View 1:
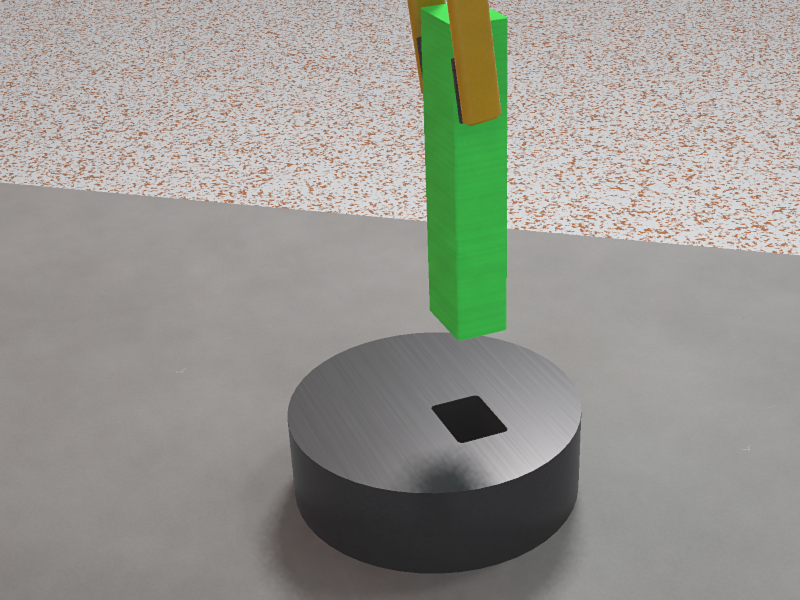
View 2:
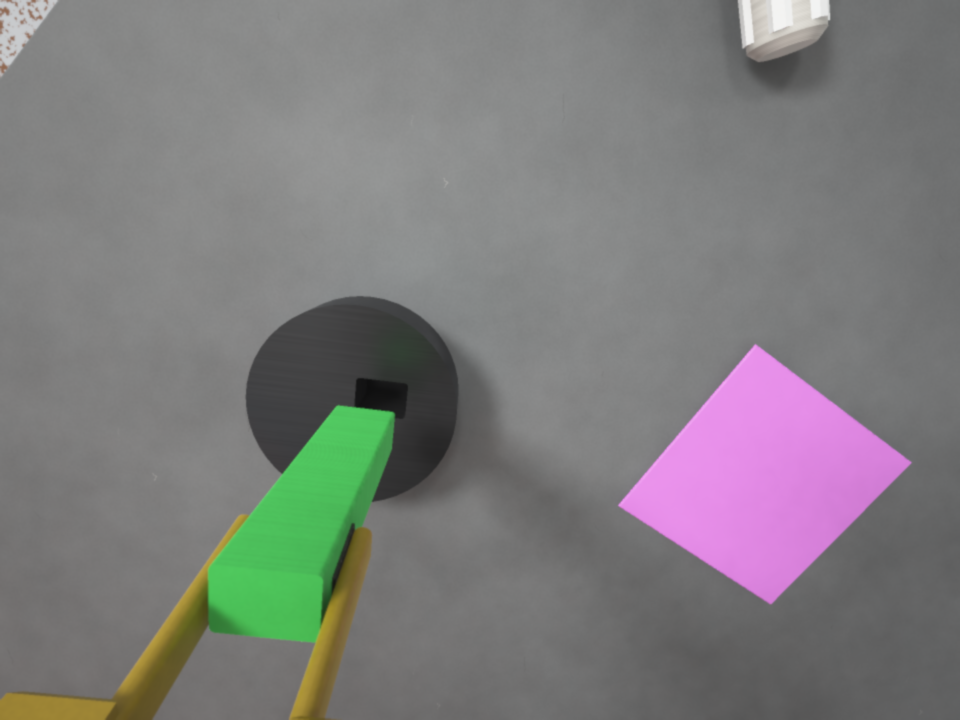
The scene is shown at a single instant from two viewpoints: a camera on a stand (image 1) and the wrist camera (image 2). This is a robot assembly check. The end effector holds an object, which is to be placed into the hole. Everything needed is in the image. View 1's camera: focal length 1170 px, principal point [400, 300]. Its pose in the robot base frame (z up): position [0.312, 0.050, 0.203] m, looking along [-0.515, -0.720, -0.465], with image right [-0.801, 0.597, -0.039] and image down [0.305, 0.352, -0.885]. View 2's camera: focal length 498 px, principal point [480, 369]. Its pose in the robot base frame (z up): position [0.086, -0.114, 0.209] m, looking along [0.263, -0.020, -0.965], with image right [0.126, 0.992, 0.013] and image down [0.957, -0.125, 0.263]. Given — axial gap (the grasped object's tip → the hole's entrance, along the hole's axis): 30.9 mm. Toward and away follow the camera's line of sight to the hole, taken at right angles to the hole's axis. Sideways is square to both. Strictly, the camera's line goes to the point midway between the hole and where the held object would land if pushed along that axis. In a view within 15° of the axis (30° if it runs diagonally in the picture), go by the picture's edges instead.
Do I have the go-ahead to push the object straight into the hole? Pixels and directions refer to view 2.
Yes. It's lined up and straight, so guide it straight in.
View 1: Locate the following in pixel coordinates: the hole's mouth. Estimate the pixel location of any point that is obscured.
[468, 418]
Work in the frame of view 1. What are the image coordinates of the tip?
[467, 319]
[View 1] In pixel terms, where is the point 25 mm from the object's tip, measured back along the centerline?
[466, 231]
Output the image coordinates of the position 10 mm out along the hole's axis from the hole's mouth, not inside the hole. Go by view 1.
[468, 387]
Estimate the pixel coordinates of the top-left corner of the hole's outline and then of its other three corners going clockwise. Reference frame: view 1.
[429, 406], [477, 394], [509, 430], [459, 444]
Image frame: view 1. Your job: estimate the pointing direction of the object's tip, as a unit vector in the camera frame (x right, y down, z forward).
[0.04, 0.89, 0.46]
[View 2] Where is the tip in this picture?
[363, 428]
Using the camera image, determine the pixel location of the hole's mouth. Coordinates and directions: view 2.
[380, 398]
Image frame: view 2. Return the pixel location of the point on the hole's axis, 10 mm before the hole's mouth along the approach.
[376, 407]
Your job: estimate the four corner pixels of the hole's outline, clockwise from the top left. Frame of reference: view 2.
[356, 377], [408, 383], [404, 419], [353, 413]
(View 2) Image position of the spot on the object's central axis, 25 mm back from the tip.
[344, 462]
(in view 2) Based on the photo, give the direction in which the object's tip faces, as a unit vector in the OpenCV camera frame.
[-0.01, -0.26, 0.96]
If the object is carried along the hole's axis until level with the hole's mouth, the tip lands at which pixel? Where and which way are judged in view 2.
[380, 398]
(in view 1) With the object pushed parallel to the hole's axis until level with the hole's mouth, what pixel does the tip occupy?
[468, 418]
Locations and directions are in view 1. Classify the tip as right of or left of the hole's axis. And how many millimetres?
0.0 mm
